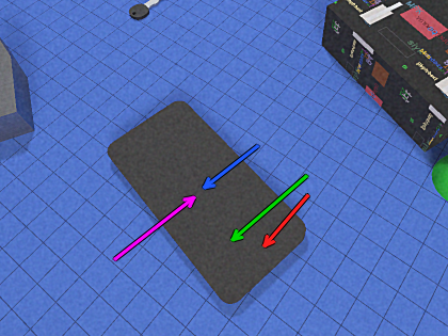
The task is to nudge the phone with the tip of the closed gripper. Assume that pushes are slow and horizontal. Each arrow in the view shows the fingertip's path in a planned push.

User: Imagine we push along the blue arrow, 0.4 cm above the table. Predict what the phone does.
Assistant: It slides along with almost no turn.
